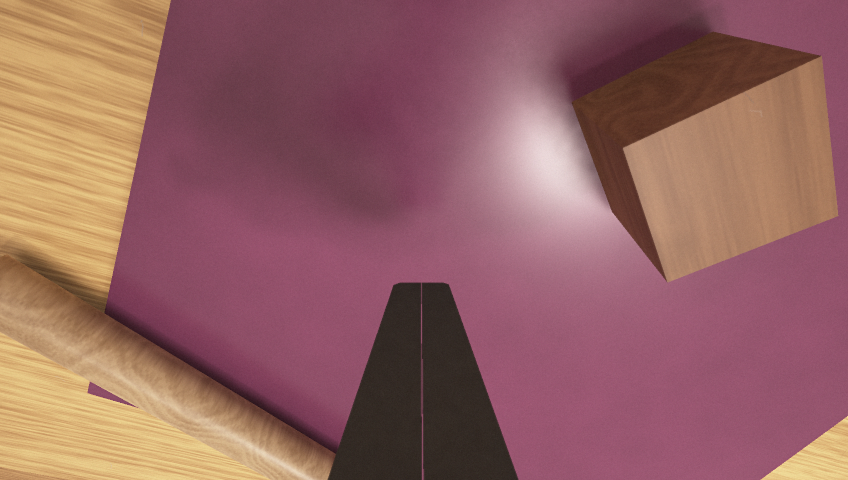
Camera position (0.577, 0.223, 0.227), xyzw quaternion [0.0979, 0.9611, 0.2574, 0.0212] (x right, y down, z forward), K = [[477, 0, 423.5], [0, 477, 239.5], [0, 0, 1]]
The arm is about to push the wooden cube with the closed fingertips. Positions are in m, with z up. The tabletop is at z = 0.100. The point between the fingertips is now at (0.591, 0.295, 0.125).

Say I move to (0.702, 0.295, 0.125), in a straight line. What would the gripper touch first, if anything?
Nothing

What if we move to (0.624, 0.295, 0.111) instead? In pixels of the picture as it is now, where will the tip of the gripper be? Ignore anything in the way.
(309, 278)

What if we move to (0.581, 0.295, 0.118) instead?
(455, 267)

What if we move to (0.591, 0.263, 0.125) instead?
(393, 178)

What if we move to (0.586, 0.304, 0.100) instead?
(443, 262)

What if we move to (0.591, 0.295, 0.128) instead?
(421, 293)
